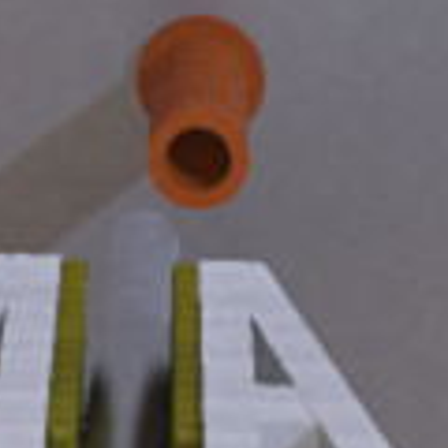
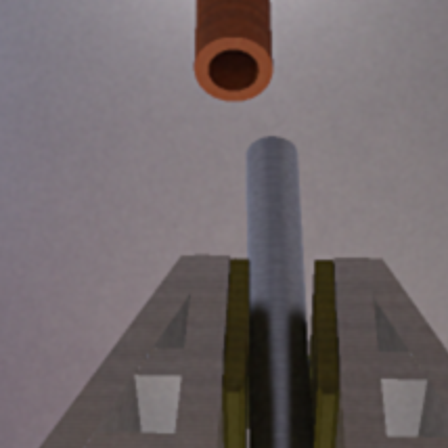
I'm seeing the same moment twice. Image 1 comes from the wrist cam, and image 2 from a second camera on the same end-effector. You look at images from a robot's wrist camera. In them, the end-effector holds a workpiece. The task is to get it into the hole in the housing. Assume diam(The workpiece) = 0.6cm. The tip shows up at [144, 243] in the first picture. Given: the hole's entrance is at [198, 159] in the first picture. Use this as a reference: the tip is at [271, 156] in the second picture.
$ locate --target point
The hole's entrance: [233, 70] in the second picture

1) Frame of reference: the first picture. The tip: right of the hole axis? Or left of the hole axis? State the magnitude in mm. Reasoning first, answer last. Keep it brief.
Tip at [144, 243], hole at [198, 159]
Gap along the axis ≈ 16.5 mm
Pushed straight in, it lands at [151, 168]
Its miss has a component of 45.4 px left
Scale that way ≈ 10.43 px/mm
Offset = 45.4 / 10.43 = 4.4 mm
So: 4.4 mm left

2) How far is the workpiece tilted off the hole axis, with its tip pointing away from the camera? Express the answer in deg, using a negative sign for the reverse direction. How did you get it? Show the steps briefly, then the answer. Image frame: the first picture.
If it were straight, the workpiece would be seen about 24° from end-on
It's seen about 24° from end-on
Its back end leans 24 - 24 = 0°
So: 0

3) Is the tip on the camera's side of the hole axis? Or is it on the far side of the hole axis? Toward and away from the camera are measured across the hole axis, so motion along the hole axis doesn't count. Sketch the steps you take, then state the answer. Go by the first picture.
The first picture: tip at [144, 243], hole at [198, 159]
The second picture: tip at [271, 156], hole at [233, 70]
Let g be the gap along the axis, d the offset away from the first picture's camera, and s the offset to the right in the first picture
s ≈ -4.3 mm
In the first picture it looks 7.1 mm out along the axis: 0.37 g + 0.93 d + 0.03 s = 7.1
In the second picture it looks 9.4 mm out along the axis: 0.62 g - 0.78 d - 0.01 s = 9.4
Solving: g = 16.6 mm, d = 1.2 mm
So: far side
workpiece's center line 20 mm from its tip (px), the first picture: [133, 358]
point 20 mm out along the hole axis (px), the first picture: [194, 251]
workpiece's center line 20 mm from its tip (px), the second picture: [276, 290]
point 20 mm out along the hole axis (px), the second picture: [233, 184]
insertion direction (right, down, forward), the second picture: [-0.03, -0.82, 0.57]
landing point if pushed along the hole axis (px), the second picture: [268, 63]
